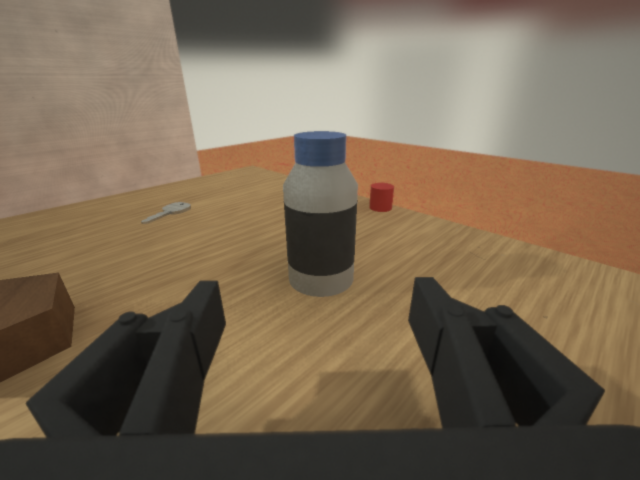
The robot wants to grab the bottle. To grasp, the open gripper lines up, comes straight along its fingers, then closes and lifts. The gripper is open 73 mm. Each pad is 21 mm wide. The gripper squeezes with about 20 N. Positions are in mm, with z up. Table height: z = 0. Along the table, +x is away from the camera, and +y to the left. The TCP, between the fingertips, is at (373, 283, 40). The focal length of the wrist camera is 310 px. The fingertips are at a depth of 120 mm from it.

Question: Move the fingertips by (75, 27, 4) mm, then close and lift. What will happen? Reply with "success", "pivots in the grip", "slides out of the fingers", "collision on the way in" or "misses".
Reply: collision on the way in

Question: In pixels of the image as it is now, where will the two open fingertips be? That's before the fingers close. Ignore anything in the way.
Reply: (210, 218) and (333, 216)

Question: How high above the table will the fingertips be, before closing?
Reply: 44 mm
